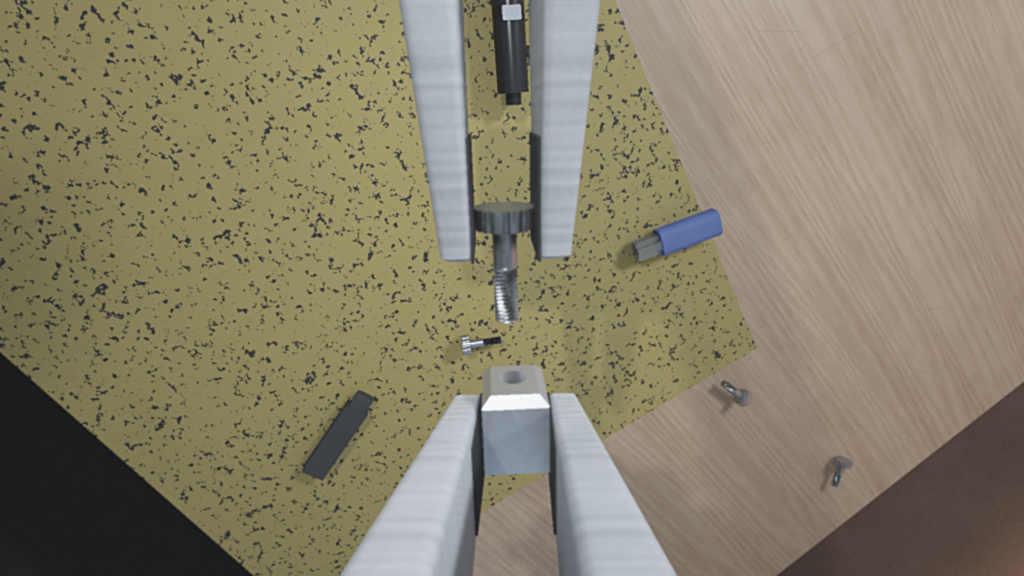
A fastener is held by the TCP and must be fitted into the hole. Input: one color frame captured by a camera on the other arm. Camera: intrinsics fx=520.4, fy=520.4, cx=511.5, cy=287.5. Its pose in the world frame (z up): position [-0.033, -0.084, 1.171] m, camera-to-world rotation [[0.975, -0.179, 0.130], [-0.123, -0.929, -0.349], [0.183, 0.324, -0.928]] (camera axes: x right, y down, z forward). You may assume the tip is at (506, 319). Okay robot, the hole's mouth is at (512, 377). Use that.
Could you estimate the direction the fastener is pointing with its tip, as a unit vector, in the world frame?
[-0.10, -0.99, 0.01]
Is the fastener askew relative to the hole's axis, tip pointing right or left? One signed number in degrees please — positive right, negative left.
0
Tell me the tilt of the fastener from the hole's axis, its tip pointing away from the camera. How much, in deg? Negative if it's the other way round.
0
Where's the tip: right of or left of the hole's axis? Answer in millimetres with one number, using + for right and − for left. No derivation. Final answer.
-1
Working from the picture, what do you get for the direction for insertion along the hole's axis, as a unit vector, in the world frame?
[-0.10, -0.99, 0.01]
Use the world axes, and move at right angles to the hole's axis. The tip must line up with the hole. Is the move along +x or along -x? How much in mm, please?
0 mm
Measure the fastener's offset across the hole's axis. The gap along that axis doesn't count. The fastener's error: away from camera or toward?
Away from the camera.
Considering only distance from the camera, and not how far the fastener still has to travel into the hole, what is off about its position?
It is too far from the camera
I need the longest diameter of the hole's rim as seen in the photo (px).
27 px
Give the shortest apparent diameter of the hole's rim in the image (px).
13 px
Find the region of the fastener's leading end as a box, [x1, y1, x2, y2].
[495, 315, 518, 323]
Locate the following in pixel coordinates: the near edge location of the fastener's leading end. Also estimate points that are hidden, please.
(506, 323)
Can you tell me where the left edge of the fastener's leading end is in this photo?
(495, 319)
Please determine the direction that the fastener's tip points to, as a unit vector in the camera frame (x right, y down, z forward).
[0.02, 0.95, 0.33]
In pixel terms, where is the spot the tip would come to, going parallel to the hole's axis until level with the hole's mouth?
(508, 369)
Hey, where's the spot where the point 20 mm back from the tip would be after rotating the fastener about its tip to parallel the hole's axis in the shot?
(504, 223)
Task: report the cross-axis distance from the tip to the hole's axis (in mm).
4 mm
